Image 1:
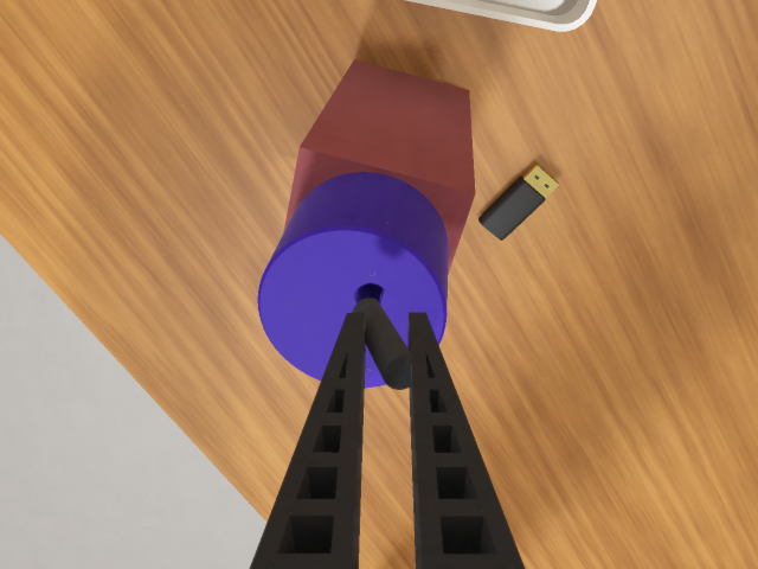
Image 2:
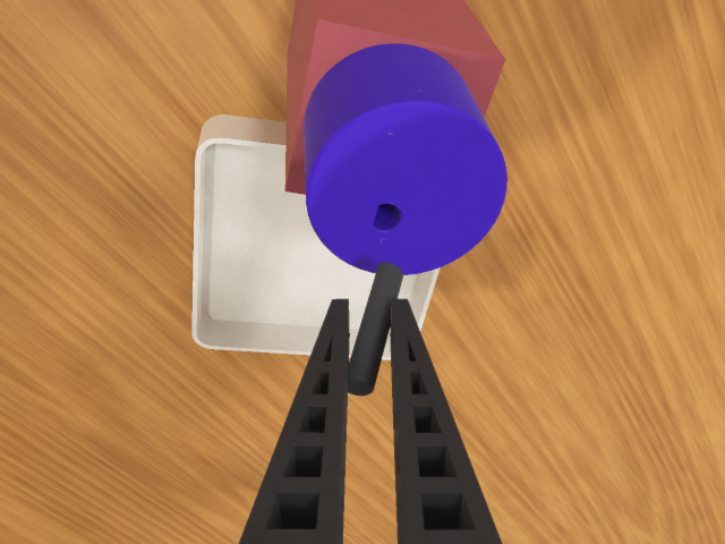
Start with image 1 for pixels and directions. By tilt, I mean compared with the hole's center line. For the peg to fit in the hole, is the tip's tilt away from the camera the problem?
Yes

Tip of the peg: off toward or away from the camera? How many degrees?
Away, 14°

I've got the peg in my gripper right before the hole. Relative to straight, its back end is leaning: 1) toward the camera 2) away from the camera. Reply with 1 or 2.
1

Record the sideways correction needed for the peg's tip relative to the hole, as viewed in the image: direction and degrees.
Right, 16°

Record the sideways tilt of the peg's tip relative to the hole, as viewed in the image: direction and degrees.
Left, 16°

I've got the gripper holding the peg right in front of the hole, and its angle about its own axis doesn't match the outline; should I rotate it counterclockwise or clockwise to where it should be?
Rotate it 14° clockwise.

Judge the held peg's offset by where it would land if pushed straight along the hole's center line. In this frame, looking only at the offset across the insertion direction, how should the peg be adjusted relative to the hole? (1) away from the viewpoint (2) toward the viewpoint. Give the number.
1

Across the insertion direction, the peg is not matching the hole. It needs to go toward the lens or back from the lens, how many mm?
Back from the lens, 5 mm.

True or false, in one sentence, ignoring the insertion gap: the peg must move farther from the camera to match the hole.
True, it must move farther from the camera.
